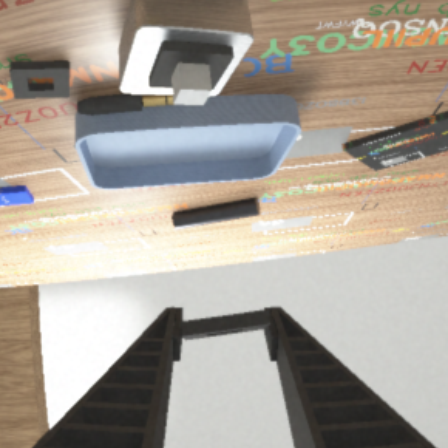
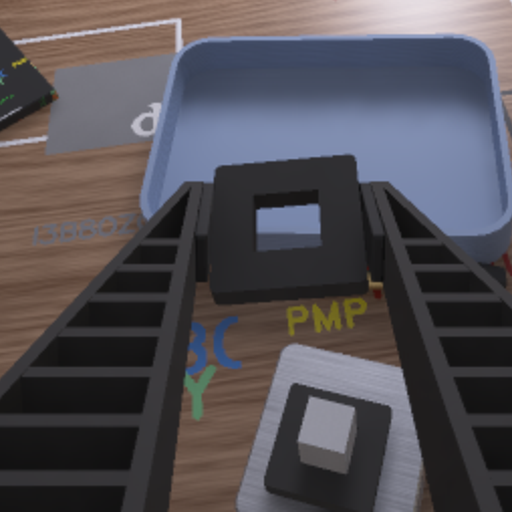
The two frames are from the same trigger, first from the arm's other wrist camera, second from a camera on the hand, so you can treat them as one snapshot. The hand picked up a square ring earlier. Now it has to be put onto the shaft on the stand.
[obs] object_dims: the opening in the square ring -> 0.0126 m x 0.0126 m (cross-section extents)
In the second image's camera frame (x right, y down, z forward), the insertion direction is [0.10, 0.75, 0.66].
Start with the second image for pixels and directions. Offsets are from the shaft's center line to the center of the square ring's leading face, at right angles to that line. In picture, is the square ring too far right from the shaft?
No

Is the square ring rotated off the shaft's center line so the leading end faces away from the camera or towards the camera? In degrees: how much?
Away, 2°

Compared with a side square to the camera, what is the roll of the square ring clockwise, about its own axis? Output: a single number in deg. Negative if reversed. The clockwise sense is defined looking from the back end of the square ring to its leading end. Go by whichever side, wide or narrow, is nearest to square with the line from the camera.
9

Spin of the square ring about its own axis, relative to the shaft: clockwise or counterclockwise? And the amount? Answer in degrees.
Counterclockwise, 17°

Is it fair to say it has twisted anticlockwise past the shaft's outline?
Yes

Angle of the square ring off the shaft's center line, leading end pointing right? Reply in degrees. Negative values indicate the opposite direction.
2

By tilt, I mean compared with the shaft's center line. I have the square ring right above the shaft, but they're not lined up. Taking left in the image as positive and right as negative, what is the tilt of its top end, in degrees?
2°

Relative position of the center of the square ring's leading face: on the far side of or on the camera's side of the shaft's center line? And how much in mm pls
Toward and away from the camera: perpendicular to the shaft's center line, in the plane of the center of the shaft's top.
Camera's side, 2 mm

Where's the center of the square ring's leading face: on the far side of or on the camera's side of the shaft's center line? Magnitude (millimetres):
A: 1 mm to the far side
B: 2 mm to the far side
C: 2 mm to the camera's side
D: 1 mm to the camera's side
C
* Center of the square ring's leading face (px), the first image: [223, 319]
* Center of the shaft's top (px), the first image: [192, 97]
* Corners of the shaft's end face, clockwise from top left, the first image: [181, 89], [212, 90], [203, 105], [173, 104]
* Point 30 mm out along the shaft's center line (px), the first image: [199, 170]
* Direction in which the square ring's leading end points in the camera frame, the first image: [-0.14, -0.95, 0.27]
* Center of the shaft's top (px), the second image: [326, 424]
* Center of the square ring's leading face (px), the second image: [289, 234]
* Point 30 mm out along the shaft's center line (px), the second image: [319, 365]
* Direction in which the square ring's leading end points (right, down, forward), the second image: [0.14, 0.72, 0.68]
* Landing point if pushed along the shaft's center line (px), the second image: [316, 432]
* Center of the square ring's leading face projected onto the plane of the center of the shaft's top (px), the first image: [199, 94]
